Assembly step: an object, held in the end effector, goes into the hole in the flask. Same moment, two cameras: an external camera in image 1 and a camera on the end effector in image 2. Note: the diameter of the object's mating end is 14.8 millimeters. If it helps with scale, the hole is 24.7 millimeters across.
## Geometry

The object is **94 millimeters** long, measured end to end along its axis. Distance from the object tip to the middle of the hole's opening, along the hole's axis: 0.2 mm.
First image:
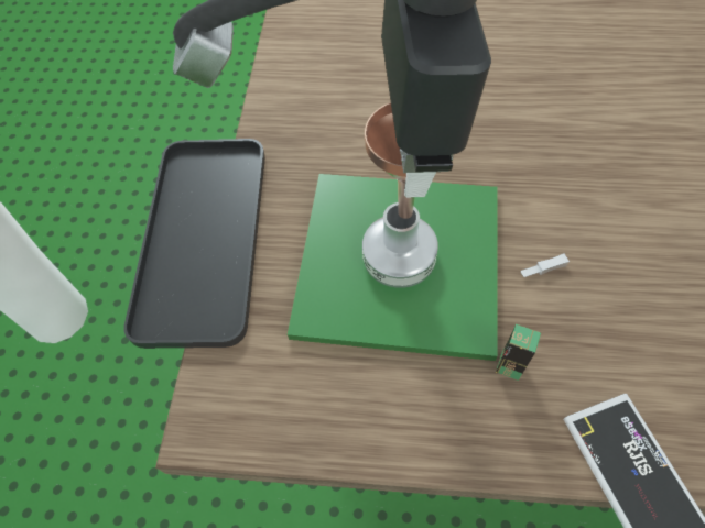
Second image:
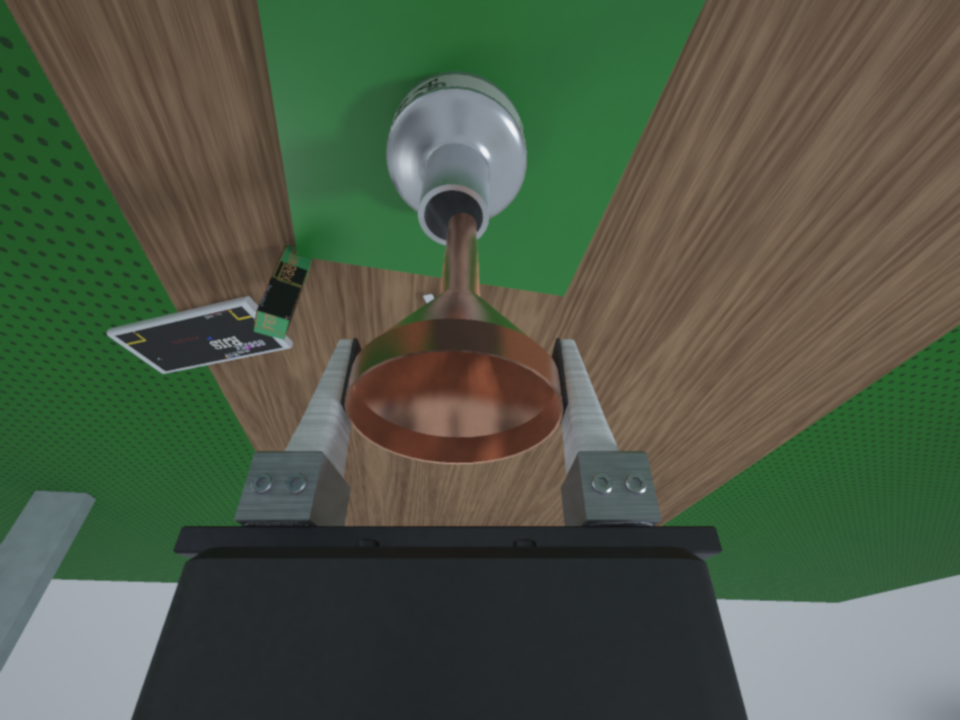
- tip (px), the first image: (405, 212)
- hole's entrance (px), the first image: (401, 216)
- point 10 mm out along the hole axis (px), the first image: (401, 209)
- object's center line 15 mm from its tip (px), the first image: (406, 201)
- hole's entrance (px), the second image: (453, 217)
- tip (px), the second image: (462, 225)
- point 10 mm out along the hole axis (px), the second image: (452, 231)
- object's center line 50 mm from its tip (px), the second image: (459, 309)
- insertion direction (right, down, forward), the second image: [0.00, -0.79, 0.62]
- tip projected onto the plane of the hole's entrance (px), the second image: (462, 225)
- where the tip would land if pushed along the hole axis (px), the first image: (405, 212)
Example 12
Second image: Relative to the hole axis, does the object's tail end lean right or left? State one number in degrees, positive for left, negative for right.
0
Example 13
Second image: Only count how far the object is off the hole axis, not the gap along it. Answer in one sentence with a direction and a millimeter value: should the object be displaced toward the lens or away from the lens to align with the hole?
It should be displaced 3.4 mm toward the lens.
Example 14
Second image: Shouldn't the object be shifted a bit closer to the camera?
Yes
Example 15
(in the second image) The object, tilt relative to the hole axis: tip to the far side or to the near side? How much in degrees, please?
0°
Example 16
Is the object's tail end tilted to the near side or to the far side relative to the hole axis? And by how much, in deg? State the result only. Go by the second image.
0°
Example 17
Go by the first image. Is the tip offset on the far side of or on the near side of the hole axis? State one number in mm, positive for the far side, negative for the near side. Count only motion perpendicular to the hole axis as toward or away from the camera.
4.1
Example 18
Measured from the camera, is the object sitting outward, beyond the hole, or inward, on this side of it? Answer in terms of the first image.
Outward
